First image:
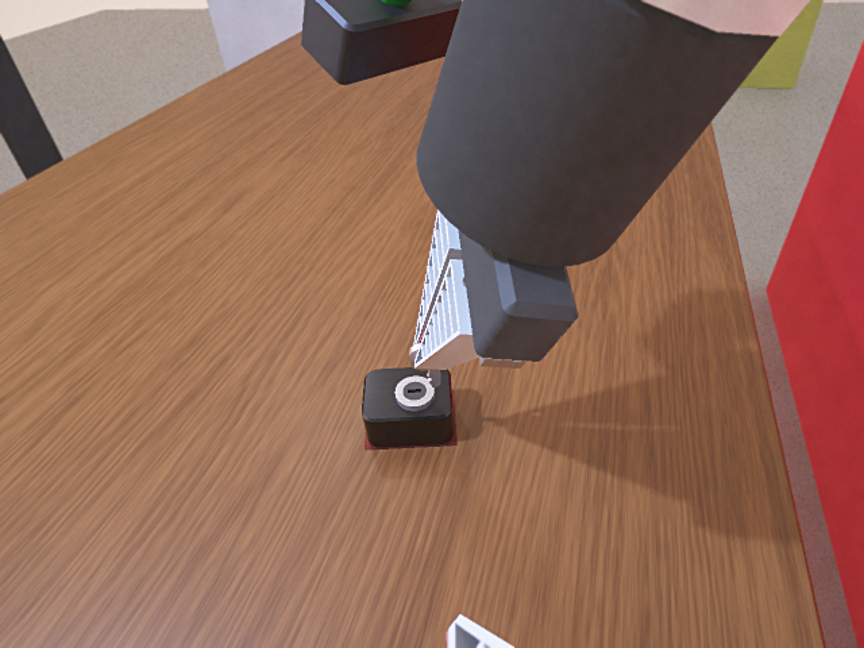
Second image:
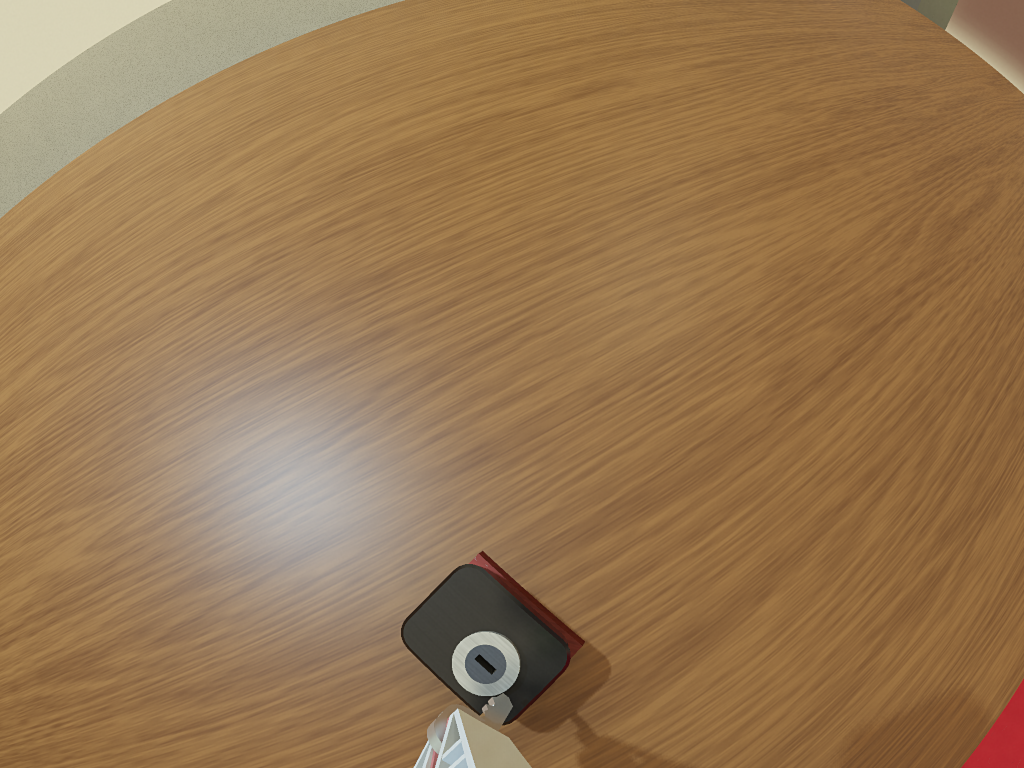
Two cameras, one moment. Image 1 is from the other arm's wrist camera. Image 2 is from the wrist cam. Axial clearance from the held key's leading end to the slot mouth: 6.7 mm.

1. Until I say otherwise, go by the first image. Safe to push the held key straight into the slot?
No. Swing the held key's back end 13.8 degrees further from the camera, pivoting on its tip. Twist it 2.6 degrees clockwise, as seen from its back end. Move the held key 11 mm to the left and 3 mm further from the camera. Then guide it straight in.
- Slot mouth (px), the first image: (414, 390)
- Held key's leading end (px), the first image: (434, 385)
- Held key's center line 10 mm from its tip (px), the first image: (433, 377)
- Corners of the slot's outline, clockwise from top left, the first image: (407, 389), (421, 388), (421, 392), (407, 392)
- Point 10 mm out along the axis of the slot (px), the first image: (413, 379)
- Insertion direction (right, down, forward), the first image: [0.06, 0.72, 0.69]
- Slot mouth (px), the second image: (485, 664)
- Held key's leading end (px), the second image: (503, 697)
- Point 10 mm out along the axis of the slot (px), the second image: (481, 669)
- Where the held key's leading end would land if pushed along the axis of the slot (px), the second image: (505, 693)
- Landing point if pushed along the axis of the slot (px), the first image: (434, 393)
